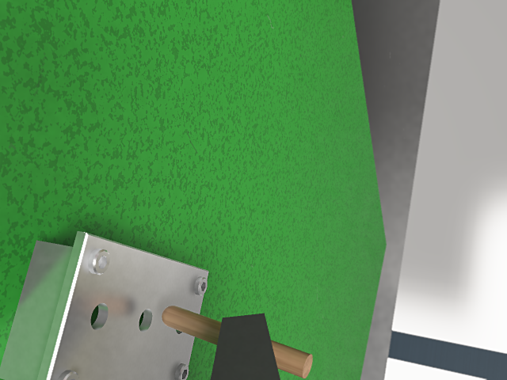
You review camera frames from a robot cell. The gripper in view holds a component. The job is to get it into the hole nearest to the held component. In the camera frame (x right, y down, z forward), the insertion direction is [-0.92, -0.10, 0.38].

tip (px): (164, 313)
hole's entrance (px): (145, 320)
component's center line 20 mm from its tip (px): (227, 336)
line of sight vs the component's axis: 57°
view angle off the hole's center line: 59°
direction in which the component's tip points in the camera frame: [-0.87, -0.19, 0.46]
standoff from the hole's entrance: 4.6 mm
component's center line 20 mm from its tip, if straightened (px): (232, 328)
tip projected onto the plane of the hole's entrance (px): (149, 309)
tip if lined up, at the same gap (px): (160, 323)
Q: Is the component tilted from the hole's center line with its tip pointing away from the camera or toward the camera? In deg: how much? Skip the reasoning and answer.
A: 4° away
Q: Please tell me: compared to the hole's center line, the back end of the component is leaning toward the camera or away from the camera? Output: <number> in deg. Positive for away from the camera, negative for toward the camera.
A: -4
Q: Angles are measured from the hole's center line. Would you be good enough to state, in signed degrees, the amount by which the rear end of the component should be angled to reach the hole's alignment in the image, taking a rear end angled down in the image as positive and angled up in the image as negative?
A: -6°
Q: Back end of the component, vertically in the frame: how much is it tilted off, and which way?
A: 6°, down
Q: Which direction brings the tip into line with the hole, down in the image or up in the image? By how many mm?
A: 2.9 mm down
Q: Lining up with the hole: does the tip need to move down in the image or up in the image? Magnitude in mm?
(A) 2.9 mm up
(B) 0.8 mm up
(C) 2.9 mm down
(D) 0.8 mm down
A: C
